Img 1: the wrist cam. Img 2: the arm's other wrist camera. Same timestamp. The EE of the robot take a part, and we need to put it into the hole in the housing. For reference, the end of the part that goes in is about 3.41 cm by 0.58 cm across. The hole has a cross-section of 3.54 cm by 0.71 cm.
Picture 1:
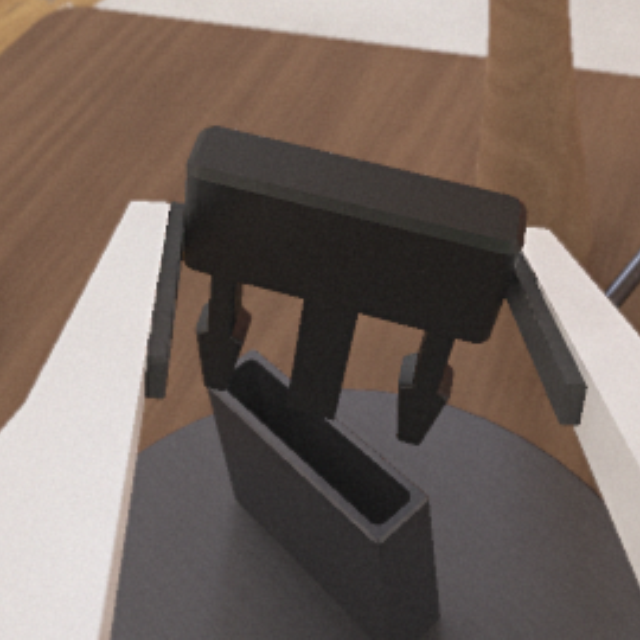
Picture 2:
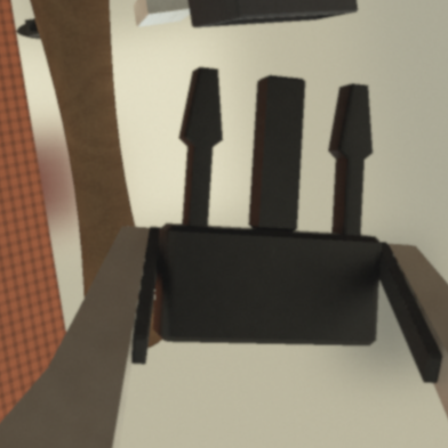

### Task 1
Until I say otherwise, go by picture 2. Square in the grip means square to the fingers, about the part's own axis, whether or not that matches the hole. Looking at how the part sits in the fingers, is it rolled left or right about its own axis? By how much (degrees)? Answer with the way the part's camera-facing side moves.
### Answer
right, 13°

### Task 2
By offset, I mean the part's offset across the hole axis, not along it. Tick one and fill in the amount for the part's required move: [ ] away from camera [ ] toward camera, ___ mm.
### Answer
Away from camera, 2.0 mm

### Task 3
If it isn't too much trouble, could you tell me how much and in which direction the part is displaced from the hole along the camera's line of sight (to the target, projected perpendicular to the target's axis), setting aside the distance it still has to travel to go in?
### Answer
2.0 mm toward the camera

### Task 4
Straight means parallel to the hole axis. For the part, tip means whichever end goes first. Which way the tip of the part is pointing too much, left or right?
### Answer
It points too much to the right.

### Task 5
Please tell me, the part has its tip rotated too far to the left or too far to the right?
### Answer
Too far to the right.

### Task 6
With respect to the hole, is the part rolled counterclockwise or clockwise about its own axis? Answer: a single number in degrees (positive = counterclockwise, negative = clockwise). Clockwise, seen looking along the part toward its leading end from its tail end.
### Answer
36

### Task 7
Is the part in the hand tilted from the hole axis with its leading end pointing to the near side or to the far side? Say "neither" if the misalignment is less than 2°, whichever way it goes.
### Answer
far side

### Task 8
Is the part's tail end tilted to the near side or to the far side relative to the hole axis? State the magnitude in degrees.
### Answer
near side, 10°

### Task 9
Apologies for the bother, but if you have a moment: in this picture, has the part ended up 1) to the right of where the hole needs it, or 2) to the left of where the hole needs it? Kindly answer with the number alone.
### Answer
2

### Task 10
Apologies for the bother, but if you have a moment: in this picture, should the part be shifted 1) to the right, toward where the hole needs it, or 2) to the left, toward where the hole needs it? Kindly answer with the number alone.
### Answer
1
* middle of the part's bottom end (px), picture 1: (314, 398)
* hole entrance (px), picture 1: (309, 435)
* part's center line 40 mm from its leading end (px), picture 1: (350, 208)
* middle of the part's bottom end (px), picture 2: (281, 78)
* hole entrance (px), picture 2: (282, 19)
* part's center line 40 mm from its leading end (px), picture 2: (267, 311)
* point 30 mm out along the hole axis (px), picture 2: (306, 187)
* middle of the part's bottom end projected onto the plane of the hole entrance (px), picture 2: (272, 20)
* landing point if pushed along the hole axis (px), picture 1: (322, 444)

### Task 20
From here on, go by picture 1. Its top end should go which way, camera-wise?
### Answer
Away from the camera.
